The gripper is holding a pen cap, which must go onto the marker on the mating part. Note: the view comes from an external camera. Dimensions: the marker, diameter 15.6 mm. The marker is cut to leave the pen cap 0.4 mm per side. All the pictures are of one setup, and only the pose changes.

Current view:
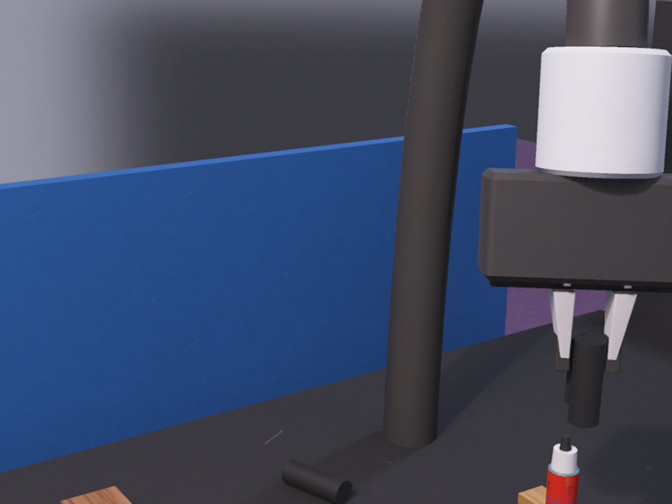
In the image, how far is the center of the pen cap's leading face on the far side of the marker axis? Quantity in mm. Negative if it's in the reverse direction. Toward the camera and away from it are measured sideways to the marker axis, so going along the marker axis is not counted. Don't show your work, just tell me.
-9.1
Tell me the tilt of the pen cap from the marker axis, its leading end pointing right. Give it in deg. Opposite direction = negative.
0
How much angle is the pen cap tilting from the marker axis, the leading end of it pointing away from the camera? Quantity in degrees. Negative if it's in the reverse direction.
2
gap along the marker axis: 15.4 mm

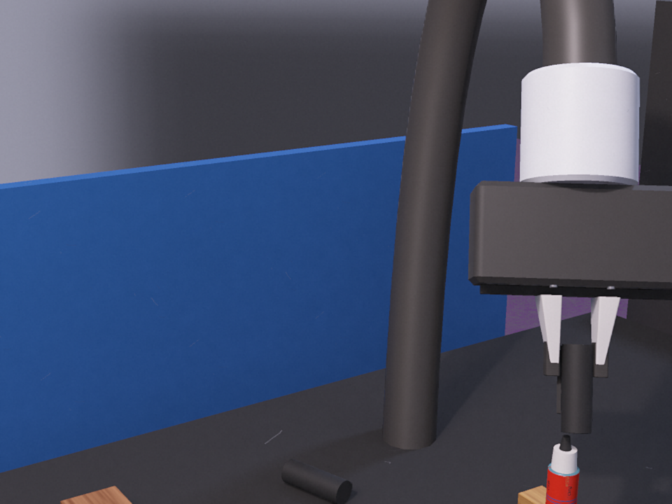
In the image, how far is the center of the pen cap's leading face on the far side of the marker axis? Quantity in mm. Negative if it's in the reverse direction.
-5.4
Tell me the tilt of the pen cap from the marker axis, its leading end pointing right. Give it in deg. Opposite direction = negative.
4
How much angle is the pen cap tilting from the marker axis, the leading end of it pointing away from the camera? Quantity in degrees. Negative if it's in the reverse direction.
-20
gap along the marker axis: 5.8 mm

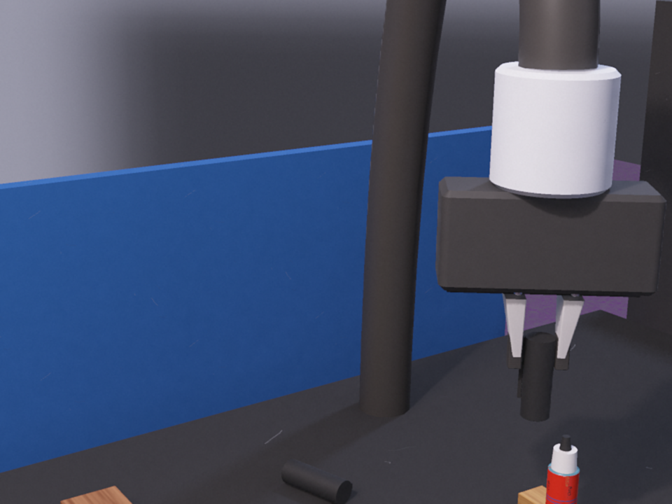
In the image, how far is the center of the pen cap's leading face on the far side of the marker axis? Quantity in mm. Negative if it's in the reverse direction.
21.2
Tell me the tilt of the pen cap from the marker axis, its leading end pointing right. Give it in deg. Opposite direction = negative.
-1
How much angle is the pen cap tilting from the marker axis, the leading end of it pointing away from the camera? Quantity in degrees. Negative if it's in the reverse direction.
1
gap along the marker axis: 2.1 mm

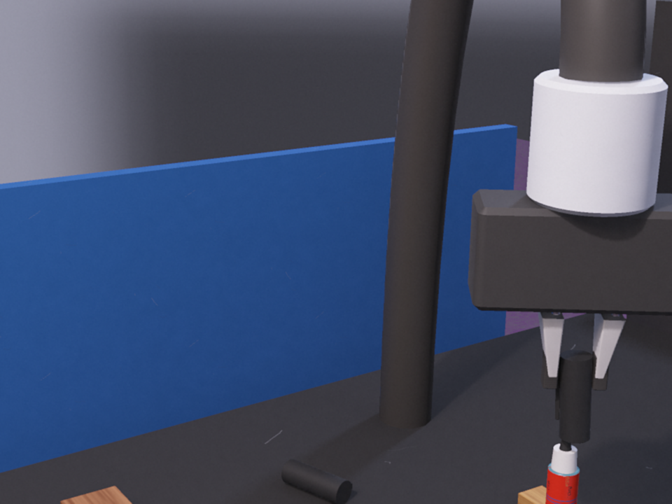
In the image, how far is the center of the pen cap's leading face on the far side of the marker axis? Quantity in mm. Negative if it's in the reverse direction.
-1.9
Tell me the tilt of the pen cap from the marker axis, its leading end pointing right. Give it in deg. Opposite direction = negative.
3
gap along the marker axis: 1.0 mm

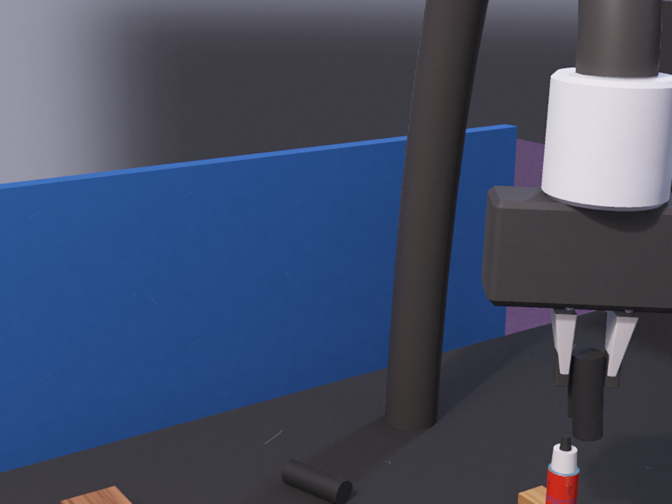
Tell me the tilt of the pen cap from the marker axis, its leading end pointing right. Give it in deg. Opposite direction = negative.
4
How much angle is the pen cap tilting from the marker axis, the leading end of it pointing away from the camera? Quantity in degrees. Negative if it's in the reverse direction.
1
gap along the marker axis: 1.6 mm

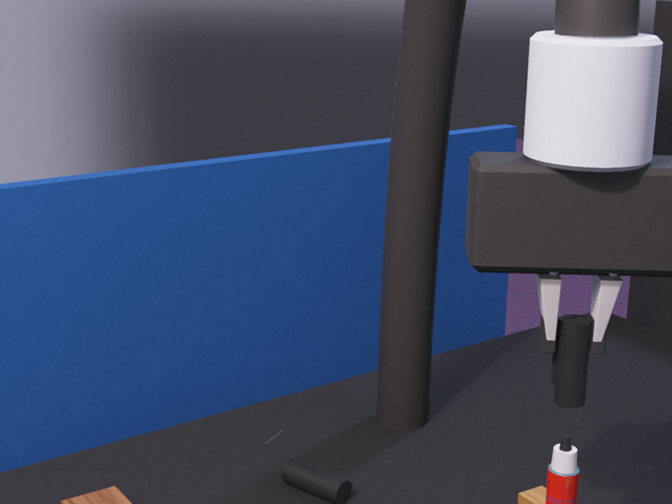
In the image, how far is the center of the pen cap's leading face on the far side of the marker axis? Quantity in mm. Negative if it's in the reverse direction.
-0.3
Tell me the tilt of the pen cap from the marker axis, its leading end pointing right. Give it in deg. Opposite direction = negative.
0
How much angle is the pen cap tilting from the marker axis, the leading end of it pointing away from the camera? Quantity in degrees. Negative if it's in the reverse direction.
0
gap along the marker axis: 22.8 mm

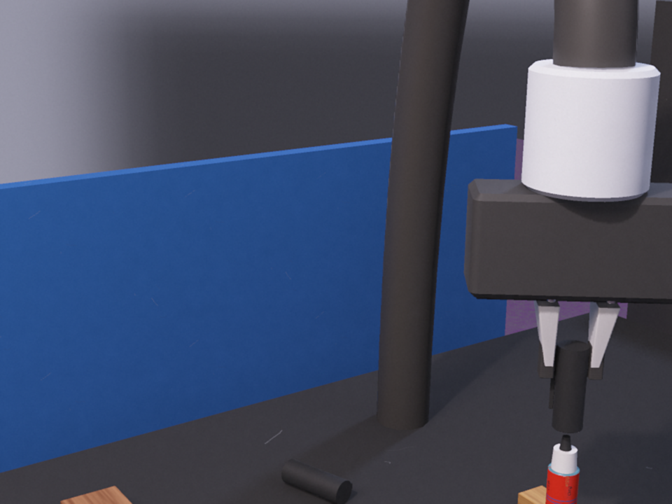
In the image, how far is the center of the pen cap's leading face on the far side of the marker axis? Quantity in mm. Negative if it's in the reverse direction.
0.0
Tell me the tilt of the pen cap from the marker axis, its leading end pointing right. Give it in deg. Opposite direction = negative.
0
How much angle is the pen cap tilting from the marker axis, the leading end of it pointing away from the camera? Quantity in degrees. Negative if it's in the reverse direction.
0
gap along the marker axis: 6.3 mm

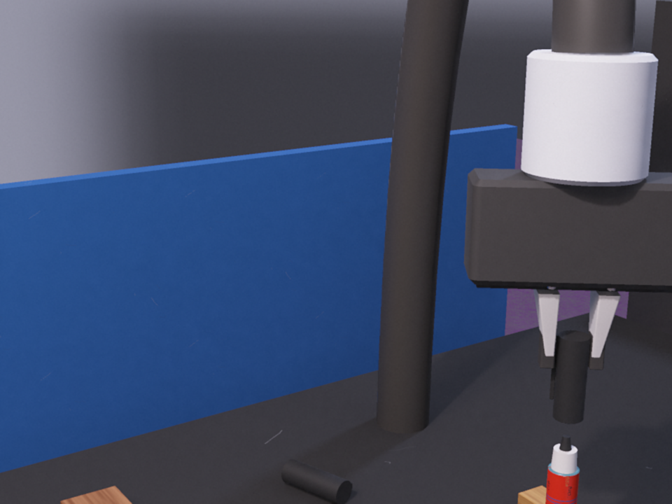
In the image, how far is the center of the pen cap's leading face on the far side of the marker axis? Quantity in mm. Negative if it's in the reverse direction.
0.0
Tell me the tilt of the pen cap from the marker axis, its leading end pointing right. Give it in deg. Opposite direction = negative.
0
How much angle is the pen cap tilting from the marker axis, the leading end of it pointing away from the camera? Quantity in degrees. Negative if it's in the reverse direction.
0
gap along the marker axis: 12.6 mm
